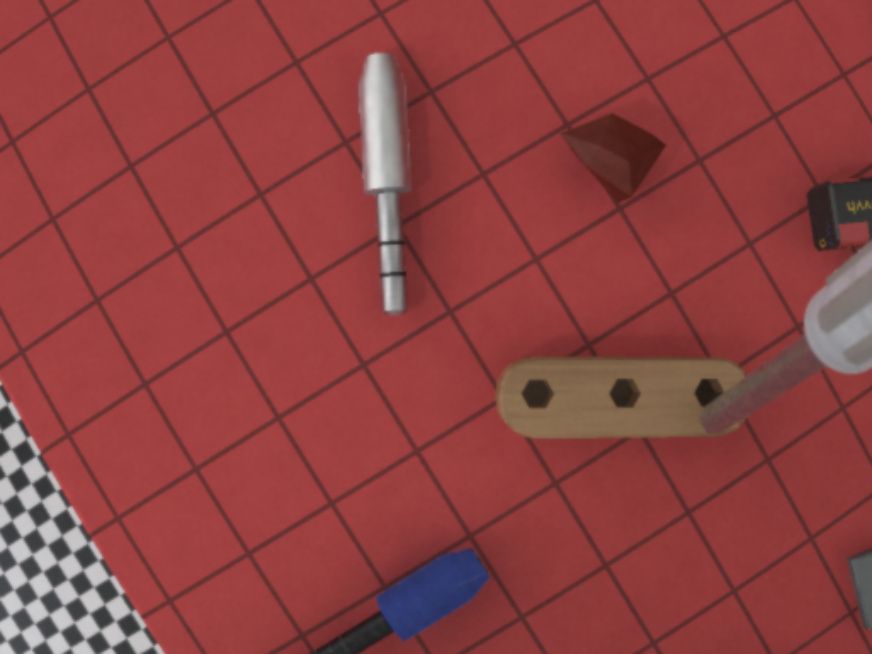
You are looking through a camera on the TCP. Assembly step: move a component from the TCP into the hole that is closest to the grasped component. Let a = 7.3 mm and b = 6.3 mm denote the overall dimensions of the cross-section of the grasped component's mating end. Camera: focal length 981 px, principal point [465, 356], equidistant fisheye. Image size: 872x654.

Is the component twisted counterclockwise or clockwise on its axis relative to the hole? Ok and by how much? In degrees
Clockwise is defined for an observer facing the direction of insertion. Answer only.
0 degrees
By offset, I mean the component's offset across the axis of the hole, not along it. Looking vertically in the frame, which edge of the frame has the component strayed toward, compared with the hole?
The bottom edge
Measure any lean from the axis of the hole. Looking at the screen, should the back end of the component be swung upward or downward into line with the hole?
downward
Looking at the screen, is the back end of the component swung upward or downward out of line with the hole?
upward
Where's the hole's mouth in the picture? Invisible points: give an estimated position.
[709, 392]
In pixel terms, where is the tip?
[712, 420]
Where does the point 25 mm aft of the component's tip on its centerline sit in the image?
[748, 395]
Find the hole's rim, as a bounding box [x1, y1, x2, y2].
[694, 378, 723, 407]
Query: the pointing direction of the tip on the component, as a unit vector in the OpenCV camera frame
[-0.07, 0.26, 0.96]
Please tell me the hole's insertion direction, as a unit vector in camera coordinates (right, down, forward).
[-0.04, 0.00, 1.00]
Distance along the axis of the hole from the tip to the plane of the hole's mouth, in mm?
4.5 mm
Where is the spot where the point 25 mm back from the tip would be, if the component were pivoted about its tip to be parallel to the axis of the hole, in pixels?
[746, 427]
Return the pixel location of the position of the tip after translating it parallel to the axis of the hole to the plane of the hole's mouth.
[707, 418]
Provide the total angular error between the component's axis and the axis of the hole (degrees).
15 degrees
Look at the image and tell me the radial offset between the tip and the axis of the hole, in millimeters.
6.2 mm
